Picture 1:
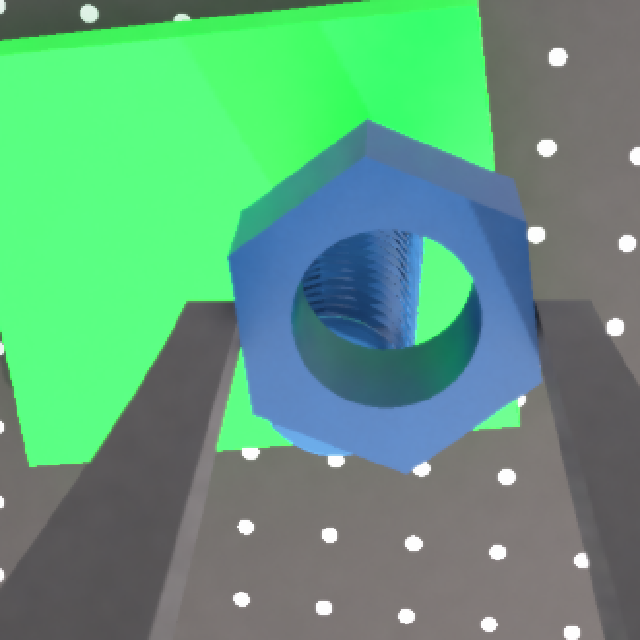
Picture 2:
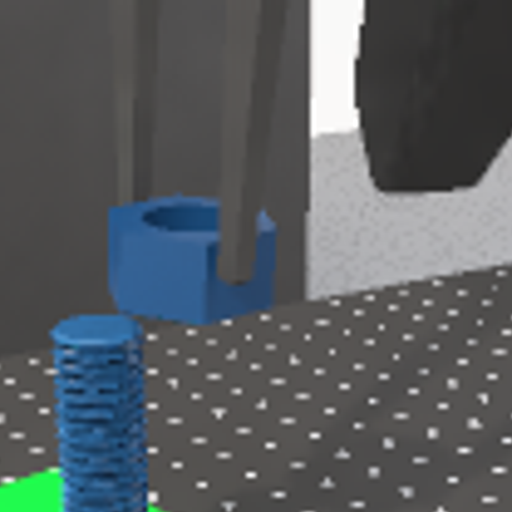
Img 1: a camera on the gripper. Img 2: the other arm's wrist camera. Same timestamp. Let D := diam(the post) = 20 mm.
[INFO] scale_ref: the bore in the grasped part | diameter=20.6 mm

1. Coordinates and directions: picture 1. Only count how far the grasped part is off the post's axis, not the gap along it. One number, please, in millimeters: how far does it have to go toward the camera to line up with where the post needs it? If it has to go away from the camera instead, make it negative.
-19 mm
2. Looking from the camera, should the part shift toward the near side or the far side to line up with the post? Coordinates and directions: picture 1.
Far side
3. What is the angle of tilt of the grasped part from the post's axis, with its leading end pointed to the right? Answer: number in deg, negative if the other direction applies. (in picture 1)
-3
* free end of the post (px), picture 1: x=332, y=389
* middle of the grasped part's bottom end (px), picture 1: x=386, y=268
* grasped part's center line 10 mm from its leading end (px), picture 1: x=386, y=298
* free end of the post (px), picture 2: x=97, y=327
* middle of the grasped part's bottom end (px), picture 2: x=188, y=296
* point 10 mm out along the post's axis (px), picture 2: x=95, y=281
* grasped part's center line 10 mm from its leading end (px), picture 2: x=189, y=251
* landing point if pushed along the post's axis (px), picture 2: x=188, y=319
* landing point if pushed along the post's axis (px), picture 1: x=388, y=254
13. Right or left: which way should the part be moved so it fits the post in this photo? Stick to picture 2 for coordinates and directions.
left
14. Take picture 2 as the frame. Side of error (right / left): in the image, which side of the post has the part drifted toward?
Right
